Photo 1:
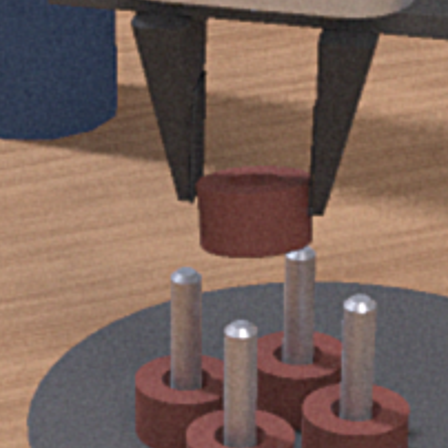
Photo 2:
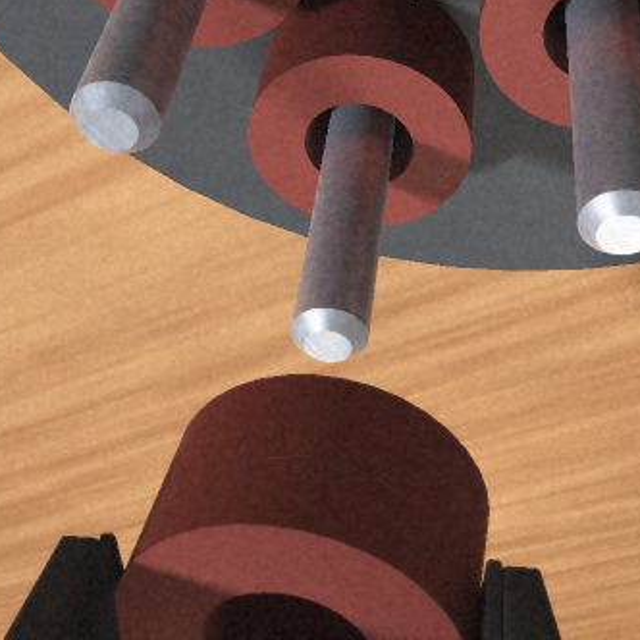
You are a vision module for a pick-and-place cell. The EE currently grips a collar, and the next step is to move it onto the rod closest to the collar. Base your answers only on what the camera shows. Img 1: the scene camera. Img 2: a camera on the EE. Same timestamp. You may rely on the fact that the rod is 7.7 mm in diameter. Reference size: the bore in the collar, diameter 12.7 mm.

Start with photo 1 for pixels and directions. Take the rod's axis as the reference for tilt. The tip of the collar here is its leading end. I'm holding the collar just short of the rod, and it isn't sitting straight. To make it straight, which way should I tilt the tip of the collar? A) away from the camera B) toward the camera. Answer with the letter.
A
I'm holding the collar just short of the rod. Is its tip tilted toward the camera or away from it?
Toward the camera.
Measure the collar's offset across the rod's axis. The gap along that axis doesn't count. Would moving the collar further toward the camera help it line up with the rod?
Yes
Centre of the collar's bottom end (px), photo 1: [256, 243]
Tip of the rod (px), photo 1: [241, 324]
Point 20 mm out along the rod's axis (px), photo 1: [241, 247]
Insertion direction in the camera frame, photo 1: [0.03, 0.86, 0.51]
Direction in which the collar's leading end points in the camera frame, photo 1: [0.08, 0.94, 0.35]
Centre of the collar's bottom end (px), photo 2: [331, 492]
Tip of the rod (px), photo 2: [327, 346]
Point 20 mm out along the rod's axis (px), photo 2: [299, 530]
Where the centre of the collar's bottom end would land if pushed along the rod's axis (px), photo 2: [355, 316]
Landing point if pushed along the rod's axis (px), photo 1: [255, 316]
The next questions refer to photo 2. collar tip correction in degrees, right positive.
-6
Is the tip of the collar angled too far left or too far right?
Too far right
